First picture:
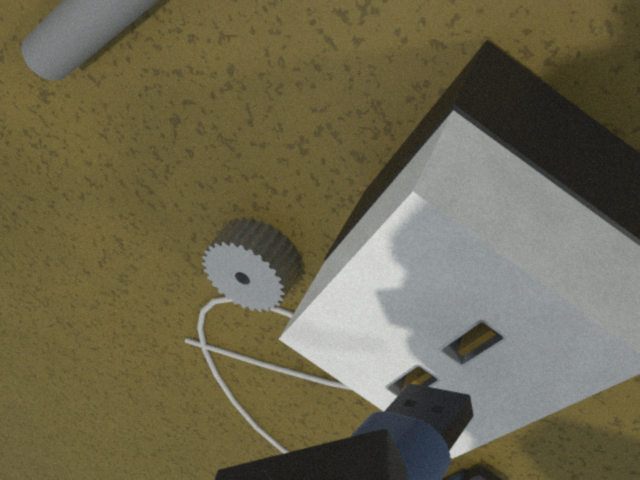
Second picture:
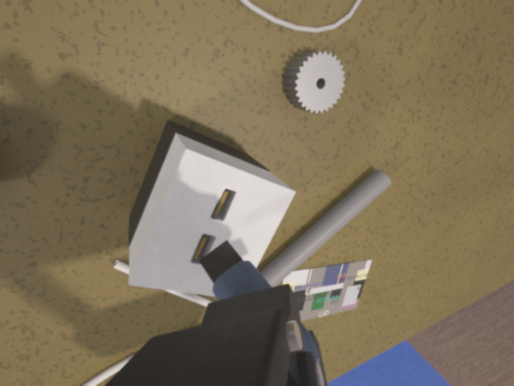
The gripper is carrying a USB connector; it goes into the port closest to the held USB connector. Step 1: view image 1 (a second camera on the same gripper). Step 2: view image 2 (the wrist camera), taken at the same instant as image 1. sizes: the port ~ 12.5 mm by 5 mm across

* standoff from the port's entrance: 10.1 mm
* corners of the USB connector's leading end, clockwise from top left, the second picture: (198, 260), (226, 239), (230, 245), (202, 266)
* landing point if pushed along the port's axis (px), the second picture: (208, 238)
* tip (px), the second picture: (214, 252)
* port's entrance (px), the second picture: (202, 249)
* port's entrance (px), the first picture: (471, 344)
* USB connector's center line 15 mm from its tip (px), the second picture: (237, 283)
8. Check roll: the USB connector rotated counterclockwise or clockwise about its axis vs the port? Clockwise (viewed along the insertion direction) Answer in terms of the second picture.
clockwise
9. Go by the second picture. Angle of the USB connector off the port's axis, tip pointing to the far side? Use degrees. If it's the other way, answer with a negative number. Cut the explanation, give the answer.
-16
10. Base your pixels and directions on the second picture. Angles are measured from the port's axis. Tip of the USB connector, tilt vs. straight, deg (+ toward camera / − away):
16°
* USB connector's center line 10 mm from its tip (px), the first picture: (413, 432)
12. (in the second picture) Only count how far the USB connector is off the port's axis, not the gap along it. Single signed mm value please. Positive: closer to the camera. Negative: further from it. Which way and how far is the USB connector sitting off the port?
3.9
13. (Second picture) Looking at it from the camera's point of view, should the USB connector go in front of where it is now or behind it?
behind
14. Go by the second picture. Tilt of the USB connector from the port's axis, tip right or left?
left
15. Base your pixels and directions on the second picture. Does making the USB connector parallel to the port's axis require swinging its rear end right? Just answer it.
no
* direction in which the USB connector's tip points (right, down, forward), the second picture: [-0.57, -0.51, 0.64]
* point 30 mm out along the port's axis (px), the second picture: (223, 304)
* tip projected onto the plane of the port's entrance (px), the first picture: (454, 355)
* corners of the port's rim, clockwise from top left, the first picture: (440, 350), (482, 321), (505, 337), (461, 365)
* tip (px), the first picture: (440, 398)
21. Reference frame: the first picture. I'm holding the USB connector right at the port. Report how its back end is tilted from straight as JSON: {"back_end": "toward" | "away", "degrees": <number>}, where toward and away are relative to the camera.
{"back_end": "toward", "degrees": 12}
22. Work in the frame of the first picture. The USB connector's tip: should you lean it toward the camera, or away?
toward
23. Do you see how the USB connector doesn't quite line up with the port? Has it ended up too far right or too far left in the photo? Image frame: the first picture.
It's ended up too far left.
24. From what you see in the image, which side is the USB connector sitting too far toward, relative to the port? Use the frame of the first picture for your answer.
The left
